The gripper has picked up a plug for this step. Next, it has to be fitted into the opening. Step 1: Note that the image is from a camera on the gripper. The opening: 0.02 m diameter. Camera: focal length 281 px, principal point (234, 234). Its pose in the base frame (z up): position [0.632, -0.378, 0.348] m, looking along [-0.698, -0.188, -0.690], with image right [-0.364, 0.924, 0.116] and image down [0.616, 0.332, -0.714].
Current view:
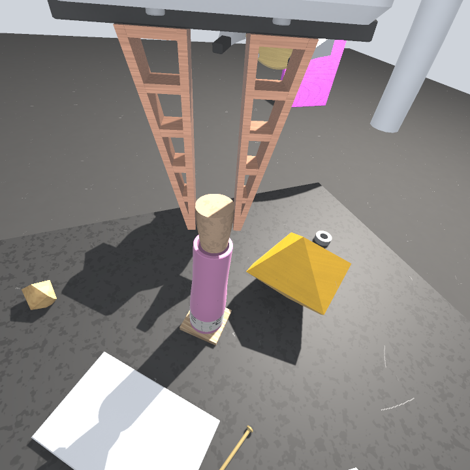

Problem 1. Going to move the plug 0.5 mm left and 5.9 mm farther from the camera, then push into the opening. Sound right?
Not yet. Swing the plug's top 2.8° right, pivoting on its leading end. Then make that move, and guide it straight in.

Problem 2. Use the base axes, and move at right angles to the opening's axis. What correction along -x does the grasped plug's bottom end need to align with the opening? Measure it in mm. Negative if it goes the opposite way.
5.4

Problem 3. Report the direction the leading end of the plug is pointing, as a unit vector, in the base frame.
[-0.01, 0.05, -1.00]

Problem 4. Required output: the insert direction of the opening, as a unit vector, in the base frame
[0.00, 0.00, -1.00]
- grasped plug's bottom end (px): (214, 243)
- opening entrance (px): (213, 244)
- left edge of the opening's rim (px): (197, 242)
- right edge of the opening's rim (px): (229, 245)
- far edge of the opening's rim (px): (214, 232)
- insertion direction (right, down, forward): [-0.12, 0.71, 0.69]
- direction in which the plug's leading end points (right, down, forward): [-0.07, 0.72, 0.69]
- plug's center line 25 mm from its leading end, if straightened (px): (217, 210)
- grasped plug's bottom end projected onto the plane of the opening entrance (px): (213, 251)
